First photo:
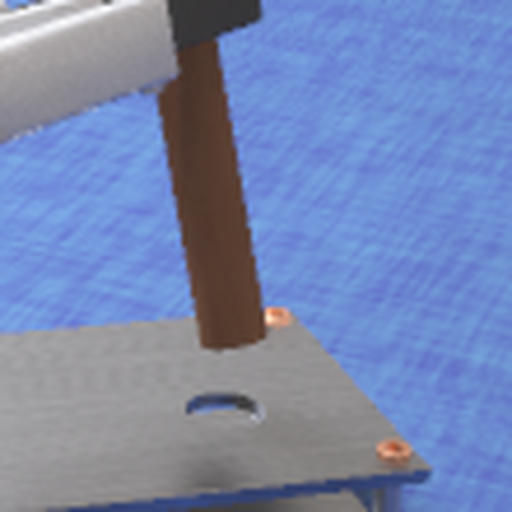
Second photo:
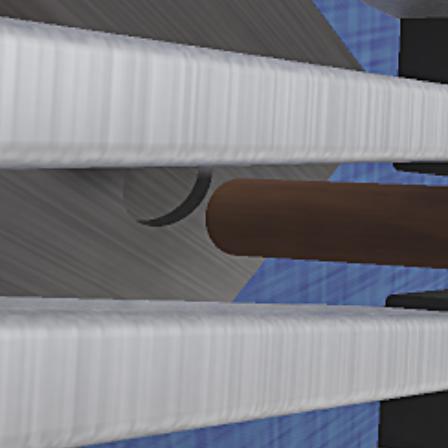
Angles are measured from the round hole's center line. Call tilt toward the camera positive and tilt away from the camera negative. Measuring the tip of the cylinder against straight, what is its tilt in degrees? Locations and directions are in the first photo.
+10°
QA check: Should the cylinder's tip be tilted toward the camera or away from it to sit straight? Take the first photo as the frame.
The tip should be tilted 10° away from the camera.
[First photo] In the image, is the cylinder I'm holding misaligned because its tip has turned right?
Yes
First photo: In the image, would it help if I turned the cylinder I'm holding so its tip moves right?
No
